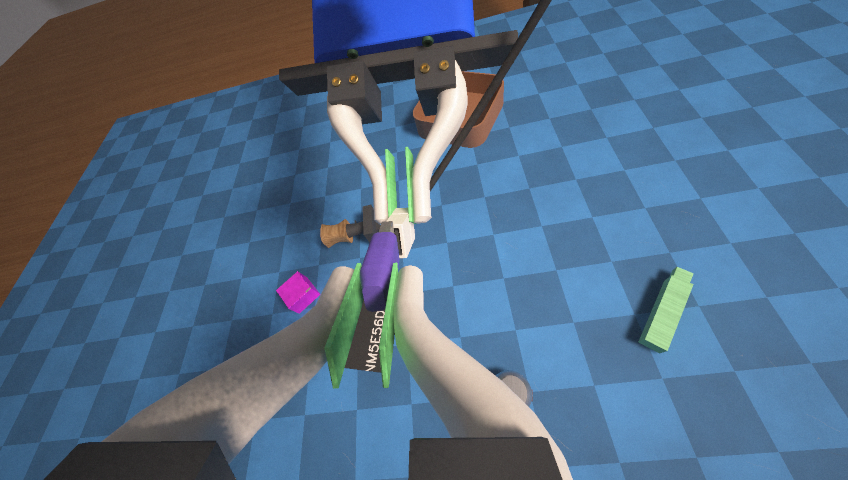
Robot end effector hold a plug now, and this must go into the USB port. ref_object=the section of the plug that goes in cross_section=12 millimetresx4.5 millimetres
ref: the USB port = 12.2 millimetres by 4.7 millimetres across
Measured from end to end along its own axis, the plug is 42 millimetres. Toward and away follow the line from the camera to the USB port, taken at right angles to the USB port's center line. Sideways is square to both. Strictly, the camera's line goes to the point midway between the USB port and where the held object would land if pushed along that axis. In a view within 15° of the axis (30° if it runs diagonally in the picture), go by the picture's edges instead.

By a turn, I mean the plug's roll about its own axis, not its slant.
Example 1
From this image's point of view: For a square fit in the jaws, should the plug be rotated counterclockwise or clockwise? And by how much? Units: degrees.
clockwise, 4.0°
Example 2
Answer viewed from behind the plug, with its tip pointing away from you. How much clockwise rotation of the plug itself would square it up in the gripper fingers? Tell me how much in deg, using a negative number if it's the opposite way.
4.0
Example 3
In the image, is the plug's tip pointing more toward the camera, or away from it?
away
